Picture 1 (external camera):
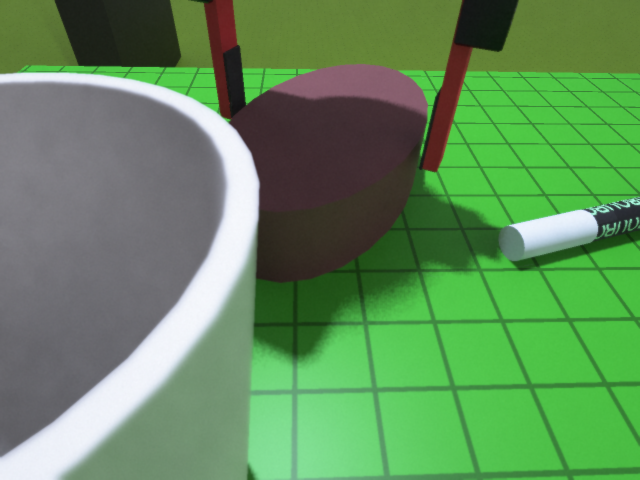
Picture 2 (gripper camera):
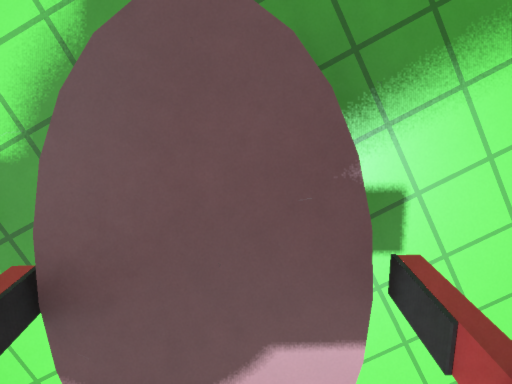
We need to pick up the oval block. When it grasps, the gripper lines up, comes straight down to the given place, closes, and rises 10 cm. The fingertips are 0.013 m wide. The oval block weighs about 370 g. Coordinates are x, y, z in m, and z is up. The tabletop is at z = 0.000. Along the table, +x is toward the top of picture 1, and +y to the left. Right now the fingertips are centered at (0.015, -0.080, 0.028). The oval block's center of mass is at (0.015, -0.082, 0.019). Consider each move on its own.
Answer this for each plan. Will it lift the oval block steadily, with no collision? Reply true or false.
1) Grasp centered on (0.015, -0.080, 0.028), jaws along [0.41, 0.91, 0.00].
true
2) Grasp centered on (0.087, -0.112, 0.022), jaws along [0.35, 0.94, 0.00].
false
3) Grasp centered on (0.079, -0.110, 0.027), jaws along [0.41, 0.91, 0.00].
false
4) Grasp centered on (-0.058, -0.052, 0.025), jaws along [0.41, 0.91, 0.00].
false
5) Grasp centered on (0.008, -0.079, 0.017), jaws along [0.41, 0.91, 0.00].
true
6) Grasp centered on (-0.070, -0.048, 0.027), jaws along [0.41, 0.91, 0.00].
false
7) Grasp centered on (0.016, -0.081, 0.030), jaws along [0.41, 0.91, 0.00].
true
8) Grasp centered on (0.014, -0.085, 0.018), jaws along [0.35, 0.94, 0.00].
true
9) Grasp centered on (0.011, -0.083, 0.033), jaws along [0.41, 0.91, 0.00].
true
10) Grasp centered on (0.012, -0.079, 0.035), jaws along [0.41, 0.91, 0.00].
true
